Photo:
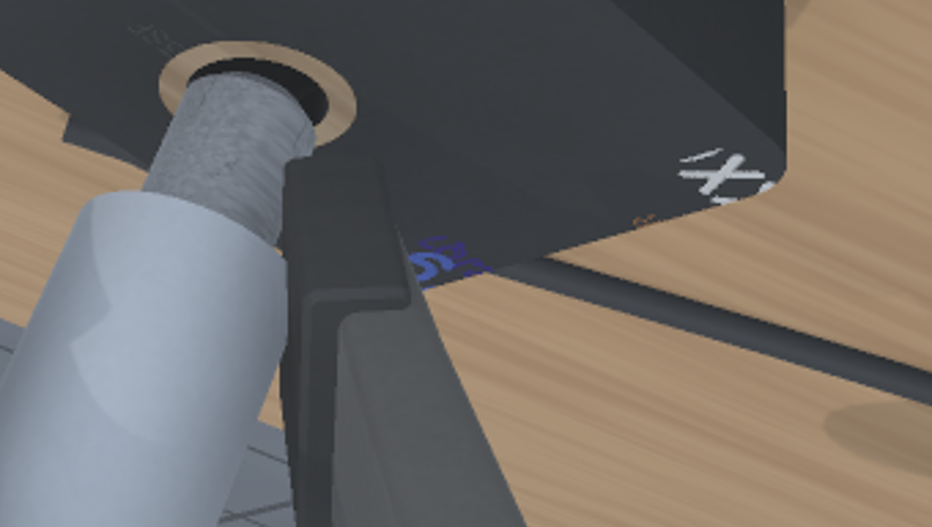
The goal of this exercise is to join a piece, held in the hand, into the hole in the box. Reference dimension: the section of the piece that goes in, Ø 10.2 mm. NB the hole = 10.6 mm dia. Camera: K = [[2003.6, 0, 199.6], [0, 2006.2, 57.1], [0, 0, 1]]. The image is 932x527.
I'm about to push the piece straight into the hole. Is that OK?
No. Swing the piece's back end 12° to the right, pivoting on its tip. Shift the piece 0.8 mm further from the camera. Then push it straight in.

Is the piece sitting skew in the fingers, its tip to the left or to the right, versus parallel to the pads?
Right

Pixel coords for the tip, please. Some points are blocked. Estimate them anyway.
(256, 102)

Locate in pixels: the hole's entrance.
(257, 98)

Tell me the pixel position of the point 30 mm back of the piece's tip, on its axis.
(102, 465)

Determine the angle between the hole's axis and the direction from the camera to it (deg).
58°

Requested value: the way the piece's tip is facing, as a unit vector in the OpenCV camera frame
[0.35, -0.78, 0.52]

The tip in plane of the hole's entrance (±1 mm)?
Yes

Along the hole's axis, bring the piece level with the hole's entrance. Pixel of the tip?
(258, 92)

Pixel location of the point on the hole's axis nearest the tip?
(255, 108)
